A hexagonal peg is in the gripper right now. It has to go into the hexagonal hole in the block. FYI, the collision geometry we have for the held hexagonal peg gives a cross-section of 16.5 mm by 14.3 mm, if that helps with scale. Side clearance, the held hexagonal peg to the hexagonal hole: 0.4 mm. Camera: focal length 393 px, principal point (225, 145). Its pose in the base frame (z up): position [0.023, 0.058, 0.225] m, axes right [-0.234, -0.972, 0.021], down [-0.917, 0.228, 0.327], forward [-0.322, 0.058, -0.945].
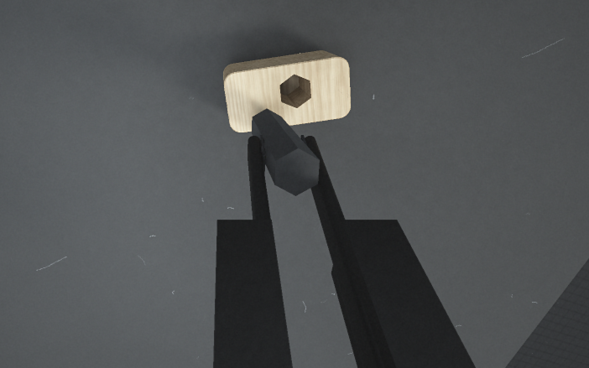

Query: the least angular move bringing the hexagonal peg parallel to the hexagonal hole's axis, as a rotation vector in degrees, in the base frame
[-2, -2, 0]
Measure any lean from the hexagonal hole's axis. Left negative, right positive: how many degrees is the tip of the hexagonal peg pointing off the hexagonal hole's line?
-1.6°
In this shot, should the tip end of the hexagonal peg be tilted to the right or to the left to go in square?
It should be tilted to the right.
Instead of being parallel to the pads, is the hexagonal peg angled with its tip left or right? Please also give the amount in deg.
2.8 degrees left
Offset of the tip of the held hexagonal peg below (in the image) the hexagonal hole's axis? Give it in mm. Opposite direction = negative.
14.7
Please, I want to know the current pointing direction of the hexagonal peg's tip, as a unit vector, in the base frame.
[-0.04, 0.04, -1.00]
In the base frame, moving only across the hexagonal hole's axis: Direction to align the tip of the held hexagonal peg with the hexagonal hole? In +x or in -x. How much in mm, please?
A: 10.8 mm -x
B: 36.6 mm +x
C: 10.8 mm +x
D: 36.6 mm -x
C
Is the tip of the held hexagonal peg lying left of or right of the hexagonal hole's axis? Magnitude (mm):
15.0 mm left
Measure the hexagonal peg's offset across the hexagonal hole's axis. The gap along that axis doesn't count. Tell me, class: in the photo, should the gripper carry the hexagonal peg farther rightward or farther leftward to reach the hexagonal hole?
It should carry it farther rightward.
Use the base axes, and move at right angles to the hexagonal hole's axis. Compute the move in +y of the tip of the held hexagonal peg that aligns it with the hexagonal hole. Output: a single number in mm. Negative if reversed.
-18.0
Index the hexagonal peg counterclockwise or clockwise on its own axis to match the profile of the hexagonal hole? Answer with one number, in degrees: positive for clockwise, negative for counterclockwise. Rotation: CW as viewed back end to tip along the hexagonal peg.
-8.3
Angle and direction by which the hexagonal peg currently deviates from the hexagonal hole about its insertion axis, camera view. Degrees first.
8.3° clockwise
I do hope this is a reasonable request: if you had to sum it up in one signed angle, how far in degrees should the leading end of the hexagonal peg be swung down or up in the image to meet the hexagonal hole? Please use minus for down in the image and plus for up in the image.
+2.8°
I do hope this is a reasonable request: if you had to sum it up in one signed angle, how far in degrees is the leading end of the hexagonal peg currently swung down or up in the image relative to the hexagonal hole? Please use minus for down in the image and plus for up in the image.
-2.8°
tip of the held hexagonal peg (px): (266, 125)
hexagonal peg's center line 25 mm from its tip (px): (275, 138)
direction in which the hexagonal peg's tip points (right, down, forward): [-0.05, -0.28, 0.96]
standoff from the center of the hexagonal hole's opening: 8.7 mm
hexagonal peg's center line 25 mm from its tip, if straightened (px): (273, 141)
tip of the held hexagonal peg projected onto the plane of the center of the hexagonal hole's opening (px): (264, 120)
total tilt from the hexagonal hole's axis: 3.2 degrees
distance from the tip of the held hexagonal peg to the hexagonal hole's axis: 21.0 mm
